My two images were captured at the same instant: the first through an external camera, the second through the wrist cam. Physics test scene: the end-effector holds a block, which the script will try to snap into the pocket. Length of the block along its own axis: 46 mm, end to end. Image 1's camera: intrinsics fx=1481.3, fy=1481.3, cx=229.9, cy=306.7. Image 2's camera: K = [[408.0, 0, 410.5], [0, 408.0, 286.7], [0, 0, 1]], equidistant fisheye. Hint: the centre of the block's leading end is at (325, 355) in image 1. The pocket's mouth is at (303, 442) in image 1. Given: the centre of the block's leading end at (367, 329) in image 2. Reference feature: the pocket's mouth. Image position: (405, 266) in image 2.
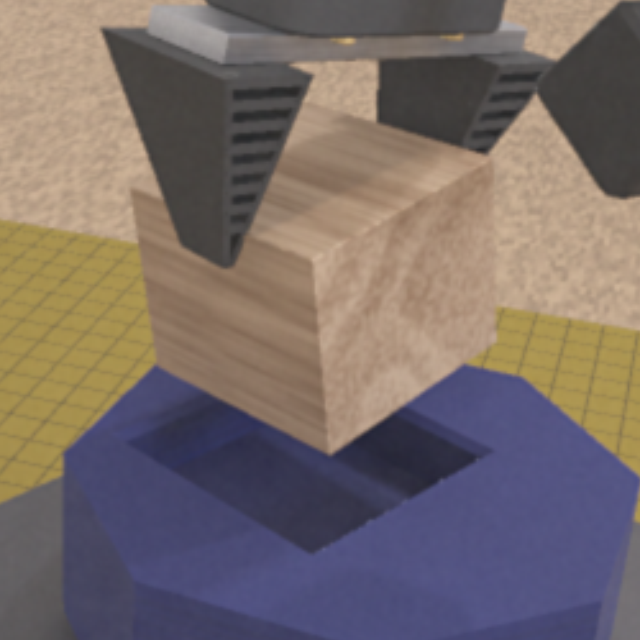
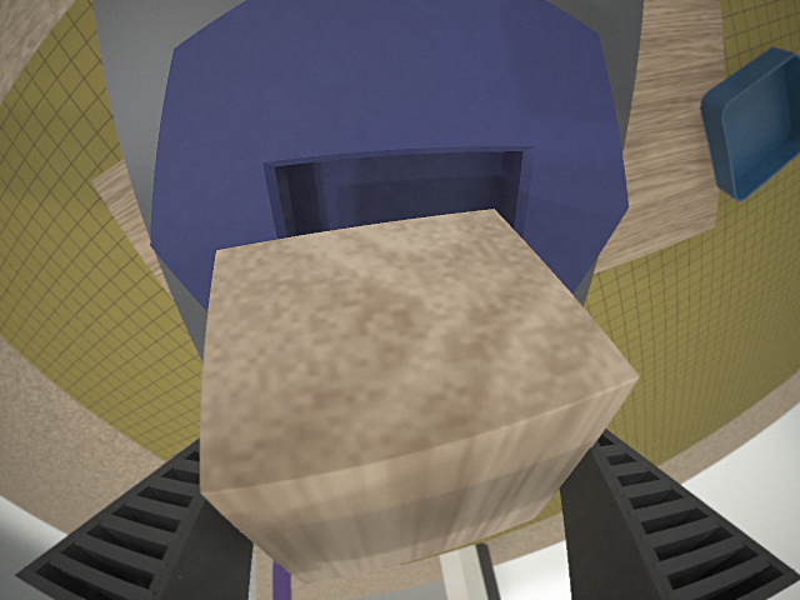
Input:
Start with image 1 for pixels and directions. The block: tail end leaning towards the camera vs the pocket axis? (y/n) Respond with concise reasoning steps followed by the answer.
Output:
If it were straight, the block would be seen about 63° from end-on
It's seen about 58° from end-on
Its tail end leans 63 - 58 = 5° towards the camera, so its leading end points away from the camera
Answer: yes
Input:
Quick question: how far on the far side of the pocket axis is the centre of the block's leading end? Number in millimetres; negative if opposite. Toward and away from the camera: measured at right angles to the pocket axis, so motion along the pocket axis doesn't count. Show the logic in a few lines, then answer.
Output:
Image 1: leading end at (325, 355), pocket at (303, 442)
Image 2: leading end at (367, 329), pocket at (405, 266)
Let g be the gap along the axis, d the offset away from image 1's camera, and s the offset to the right in image 1
s ≈ 3.2 mm
In image 1 it looks 20.1 mm out along the axis: 0.86 g + 0.51 d = 20.1
In image 2 it looks -11.6 mm across the axis (right is positive): -0.86 d - 0.51 s = -11.6
Solving: g = 16.5 mm, d = 11.6 mm
Answer: 11.6
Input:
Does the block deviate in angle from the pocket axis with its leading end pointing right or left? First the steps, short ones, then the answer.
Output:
Leading end at (325, 355)
30 mm back along its center line: (315, 238)
If it were straight, that would be at (335, 233)
The difference has a component of 19.6 px left
At about 4.62 px/mm, that's 19.6 / 4.62 = 4.2 mm
Its tail end leans asin(4.2 / 30) = 8° that way, so its leading end points right
Answer: right
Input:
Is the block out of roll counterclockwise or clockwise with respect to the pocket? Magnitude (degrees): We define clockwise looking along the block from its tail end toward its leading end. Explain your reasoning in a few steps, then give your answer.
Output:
Across its leading end, its midline runs from (238, 408) to (404, 305)
Matched to the pocket, that would run from (240, 410) to (401, 304)
So it's rolled about 2° clockwise
Answer: clockwise, 2°
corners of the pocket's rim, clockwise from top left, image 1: (123, 434), (297, 358), (483, 450), (311, 547)
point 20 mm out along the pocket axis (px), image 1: (309, 363)
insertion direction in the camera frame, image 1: [-0.05, 0.90, 0.44]
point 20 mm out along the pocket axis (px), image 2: (417, 318)
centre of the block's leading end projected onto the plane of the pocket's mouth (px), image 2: (364, 286)
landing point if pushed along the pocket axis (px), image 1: (319, 418)
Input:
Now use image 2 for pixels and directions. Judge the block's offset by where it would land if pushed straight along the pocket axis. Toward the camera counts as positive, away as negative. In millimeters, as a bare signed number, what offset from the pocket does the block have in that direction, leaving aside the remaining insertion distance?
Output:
-4.3
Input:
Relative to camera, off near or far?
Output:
Far
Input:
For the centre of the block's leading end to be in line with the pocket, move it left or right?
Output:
right
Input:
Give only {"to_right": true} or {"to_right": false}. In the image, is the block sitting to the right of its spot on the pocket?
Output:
{"to_right": false}
